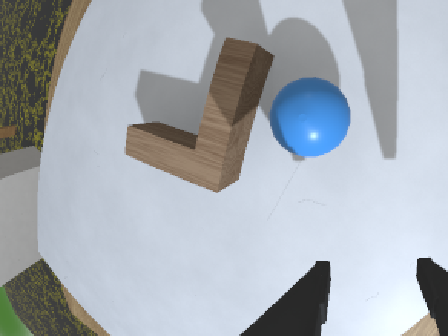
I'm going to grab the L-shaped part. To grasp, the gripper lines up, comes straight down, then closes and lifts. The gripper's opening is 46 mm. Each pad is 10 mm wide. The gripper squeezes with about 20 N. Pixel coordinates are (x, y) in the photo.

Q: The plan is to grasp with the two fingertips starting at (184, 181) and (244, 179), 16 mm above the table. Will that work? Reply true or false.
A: false
